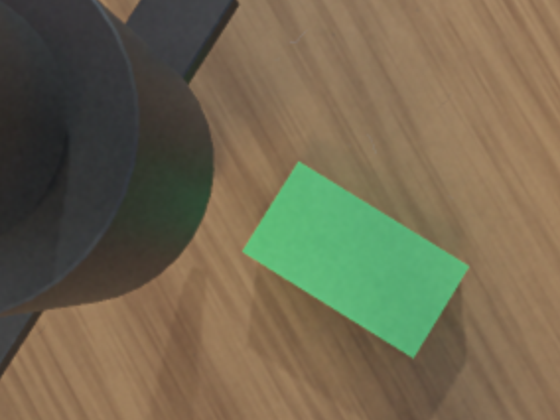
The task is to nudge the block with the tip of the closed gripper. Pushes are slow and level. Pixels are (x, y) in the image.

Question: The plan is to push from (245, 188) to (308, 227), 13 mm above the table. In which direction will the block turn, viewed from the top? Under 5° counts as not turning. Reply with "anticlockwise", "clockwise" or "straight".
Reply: straight
